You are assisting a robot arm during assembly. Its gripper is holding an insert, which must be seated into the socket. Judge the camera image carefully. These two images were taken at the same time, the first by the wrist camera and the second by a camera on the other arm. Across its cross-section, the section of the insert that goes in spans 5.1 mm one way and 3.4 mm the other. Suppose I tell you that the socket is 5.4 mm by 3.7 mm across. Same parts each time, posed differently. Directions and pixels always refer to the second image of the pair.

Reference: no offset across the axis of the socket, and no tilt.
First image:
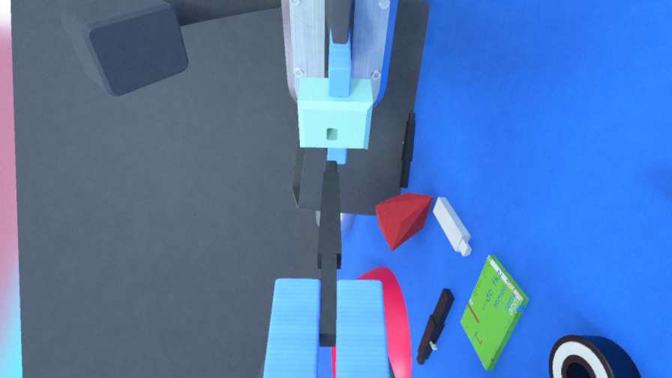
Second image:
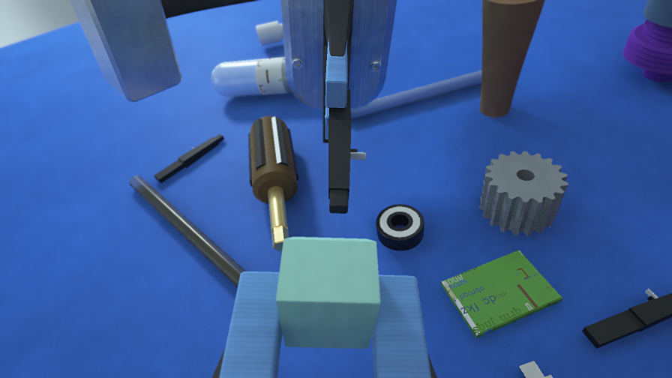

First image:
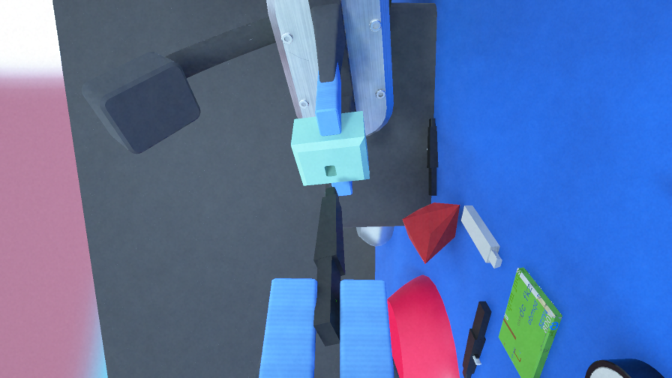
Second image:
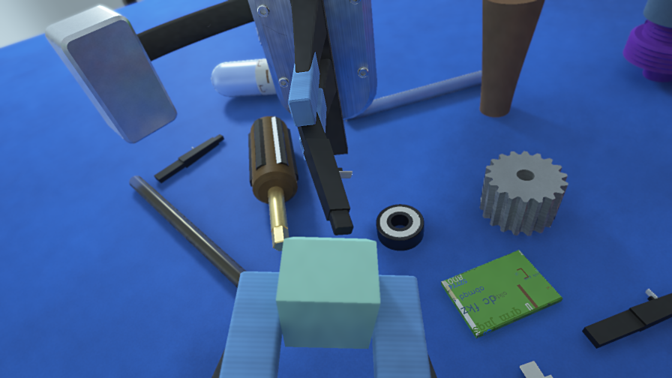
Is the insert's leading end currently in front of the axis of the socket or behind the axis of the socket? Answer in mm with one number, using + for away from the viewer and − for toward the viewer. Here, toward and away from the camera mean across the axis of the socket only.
0.5
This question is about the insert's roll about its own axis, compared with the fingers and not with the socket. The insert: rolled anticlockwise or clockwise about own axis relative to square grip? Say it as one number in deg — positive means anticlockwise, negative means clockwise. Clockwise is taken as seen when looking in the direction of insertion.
20.2
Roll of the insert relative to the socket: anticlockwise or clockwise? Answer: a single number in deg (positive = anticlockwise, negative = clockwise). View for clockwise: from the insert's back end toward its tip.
10.2
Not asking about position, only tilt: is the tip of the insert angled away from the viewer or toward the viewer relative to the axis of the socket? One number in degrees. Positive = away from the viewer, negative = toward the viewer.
-1.5
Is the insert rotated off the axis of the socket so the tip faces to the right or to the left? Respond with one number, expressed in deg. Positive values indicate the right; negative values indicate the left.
14.8
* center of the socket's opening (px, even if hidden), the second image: (338, 260)
